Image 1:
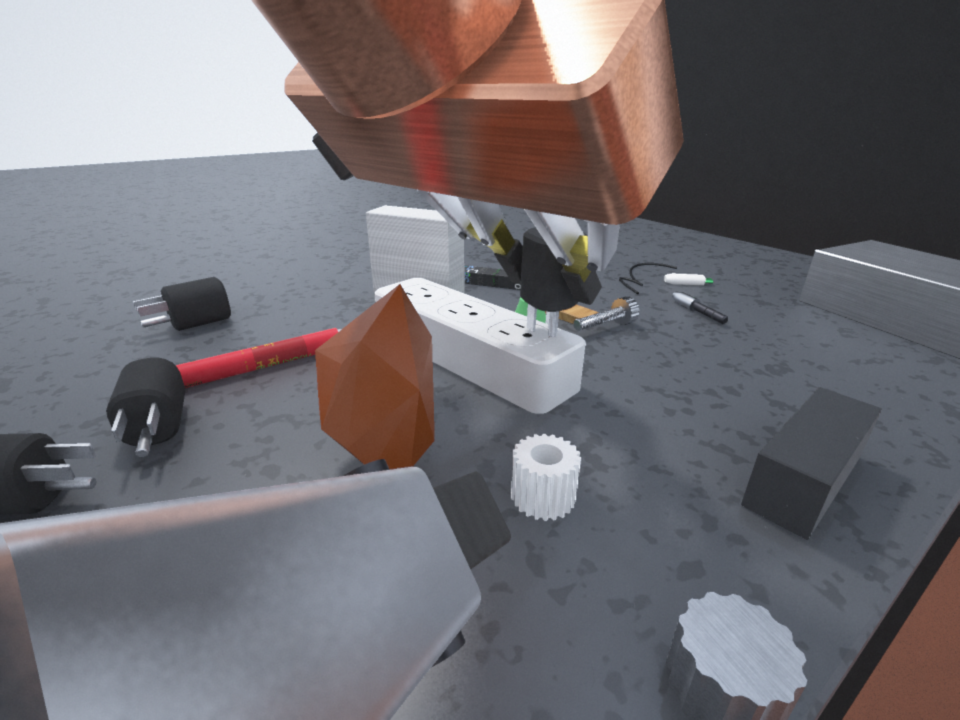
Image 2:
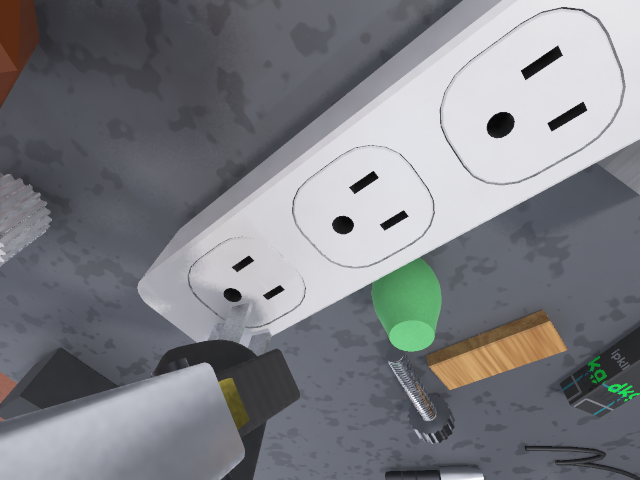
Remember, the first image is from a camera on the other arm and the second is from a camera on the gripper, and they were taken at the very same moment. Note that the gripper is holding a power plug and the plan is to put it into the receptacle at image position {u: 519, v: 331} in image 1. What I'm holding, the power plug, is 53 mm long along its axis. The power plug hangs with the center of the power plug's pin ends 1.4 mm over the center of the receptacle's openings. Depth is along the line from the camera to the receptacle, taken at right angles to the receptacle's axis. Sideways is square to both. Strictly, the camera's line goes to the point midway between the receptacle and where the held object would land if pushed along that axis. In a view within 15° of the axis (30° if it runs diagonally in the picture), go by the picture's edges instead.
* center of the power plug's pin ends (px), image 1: (545, 331)
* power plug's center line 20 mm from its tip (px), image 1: (548, 296)
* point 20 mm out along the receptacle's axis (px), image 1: (520, 297)
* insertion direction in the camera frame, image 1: [0.00, 0.88, 0.48]
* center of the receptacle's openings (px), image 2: (246, 286)
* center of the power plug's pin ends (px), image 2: (238, 323)
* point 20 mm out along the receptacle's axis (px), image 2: (225, 339)
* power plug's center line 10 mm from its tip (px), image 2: (228, 349)
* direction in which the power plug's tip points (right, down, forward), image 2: [0.11, -0.55, 0.83]
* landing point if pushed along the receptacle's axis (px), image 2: (239, 320)
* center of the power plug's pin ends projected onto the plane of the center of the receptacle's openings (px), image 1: (545, 333)
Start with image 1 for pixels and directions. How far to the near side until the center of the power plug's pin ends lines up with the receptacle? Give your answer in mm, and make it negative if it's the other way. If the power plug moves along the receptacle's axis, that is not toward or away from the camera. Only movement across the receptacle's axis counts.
-0.4
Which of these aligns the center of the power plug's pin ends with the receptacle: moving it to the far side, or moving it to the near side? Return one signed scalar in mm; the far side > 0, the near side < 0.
0.4
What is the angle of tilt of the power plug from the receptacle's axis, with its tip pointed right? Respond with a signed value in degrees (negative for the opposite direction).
-1
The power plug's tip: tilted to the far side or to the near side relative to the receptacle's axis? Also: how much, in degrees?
far side, 1 deg
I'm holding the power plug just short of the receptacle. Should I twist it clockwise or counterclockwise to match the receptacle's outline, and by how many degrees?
Counterclockwise, 17 degrees.
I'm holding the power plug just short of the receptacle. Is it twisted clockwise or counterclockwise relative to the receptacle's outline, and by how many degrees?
Clockwise, 17 degrees.
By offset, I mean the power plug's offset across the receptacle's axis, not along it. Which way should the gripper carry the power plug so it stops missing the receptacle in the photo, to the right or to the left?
It should carry it to the left.
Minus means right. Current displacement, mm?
-14.4 mm
